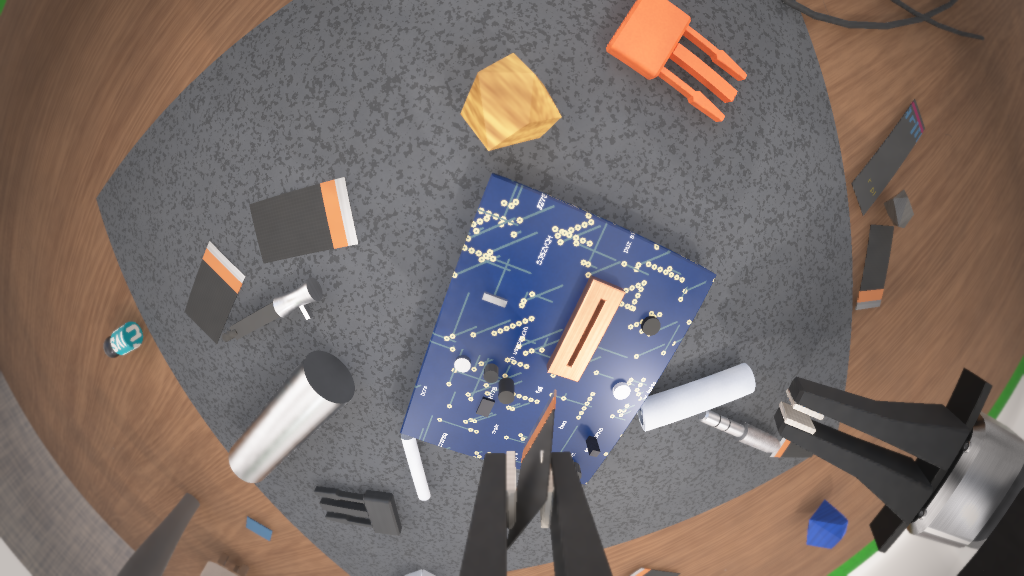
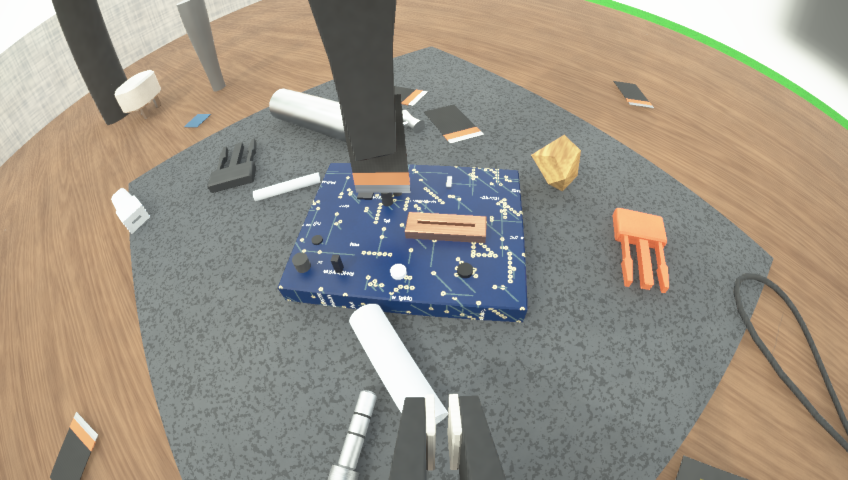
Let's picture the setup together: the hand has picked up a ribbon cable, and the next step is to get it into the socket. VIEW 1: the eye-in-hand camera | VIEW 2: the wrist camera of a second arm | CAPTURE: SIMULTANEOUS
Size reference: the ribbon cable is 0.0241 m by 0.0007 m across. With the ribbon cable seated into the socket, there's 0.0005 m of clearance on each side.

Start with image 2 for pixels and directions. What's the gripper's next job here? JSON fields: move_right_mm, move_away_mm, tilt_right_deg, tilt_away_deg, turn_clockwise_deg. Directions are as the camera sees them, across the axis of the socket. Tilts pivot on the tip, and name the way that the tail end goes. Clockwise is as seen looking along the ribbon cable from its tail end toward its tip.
{"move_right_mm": 26.0, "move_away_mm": -10.7, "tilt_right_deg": 0, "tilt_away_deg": -9, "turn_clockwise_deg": 1}

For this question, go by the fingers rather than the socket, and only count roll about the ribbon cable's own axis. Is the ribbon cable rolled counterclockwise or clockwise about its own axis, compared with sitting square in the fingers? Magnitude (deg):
22° clockwise
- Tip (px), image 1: (539, 418)
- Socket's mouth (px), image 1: (586, 334)
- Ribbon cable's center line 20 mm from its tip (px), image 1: (534, 460)
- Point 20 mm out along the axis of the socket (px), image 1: (599, 366)
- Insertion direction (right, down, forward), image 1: [0.00, -0.33, 0.94]
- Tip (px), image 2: (383, 192)
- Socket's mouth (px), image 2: (446, 223)
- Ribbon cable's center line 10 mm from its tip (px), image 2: (380, 172)
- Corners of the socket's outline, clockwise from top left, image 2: (417, 220), (475, 223), (474, 226), (417, 222)
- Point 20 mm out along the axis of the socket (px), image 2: (446, 189)
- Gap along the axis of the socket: 12 mm
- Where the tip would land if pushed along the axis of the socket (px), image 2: (386, 211)
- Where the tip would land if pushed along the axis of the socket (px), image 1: (537, 396)

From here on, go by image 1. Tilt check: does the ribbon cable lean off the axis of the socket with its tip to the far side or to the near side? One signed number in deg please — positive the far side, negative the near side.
3
